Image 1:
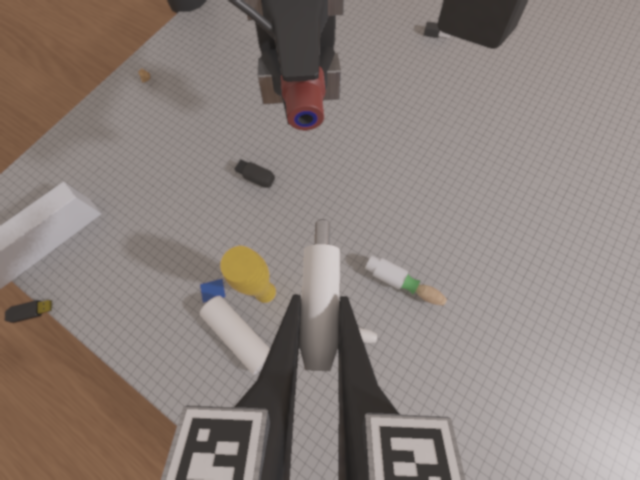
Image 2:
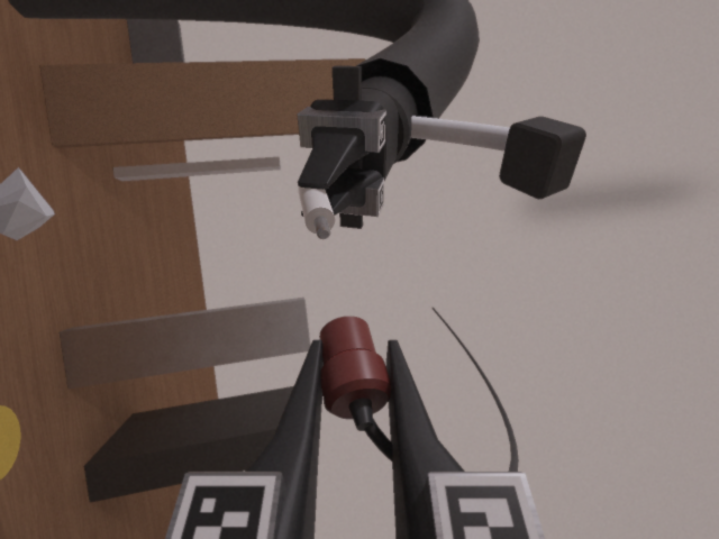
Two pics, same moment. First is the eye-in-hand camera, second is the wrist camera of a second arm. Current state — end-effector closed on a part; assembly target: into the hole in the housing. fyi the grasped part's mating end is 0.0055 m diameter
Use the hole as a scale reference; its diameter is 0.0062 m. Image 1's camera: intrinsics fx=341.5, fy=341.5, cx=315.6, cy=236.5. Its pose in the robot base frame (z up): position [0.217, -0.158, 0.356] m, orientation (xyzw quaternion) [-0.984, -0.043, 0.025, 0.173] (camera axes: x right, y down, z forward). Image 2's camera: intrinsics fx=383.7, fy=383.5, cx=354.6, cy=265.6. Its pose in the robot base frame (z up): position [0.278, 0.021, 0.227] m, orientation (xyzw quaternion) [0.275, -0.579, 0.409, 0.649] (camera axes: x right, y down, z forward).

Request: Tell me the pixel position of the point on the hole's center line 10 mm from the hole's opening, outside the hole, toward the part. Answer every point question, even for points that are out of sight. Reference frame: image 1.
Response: (307, 139)
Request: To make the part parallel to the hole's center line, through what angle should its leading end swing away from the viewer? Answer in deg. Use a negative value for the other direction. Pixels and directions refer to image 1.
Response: 1
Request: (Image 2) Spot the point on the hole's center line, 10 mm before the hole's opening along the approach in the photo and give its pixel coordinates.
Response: (338, 307)
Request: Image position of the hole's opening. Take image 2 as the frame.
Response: (344, 332)
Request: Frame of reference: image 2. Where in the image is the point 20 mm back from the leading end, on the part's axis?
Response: (317, 211)
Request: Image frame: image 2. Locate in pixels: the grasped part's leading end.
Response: (324, 234)
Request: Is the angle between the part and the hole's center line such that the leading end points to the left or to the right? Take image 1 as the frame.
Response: Right
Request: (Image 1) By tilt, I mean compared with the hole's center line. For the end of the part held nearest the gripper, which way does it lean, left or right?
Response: left
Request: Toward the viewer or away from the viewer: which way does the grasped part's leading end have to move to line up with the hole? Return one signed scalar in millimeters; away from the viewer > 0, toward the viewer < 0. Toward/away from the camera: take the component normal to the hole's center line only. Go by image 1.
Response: 0.0
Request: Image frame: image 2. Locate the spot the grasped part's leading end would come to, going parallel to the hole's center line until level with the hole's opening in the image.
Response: (344, 325)
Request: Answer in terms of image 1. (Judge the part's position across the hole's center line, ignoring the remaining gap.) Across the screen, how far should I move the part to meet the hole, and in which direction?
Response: 3.1 mm to the left
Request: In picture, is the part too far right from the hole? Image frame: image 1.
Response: Yes
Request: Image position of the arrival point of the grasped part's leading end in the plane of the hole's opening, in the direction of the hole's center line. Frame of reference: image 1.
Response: (313, 118)
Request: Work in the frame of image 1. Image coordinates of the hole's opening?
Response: (305, 119)
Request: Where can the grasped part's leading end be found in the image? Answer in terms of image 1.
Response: (322, 221)
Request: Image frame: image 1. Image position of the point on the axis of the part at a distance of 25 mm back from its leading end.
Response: (320, 290)
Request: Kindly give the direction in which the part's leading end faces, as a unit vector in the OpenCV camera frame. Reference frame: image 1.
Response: [0.04, -0.94, 0.34]
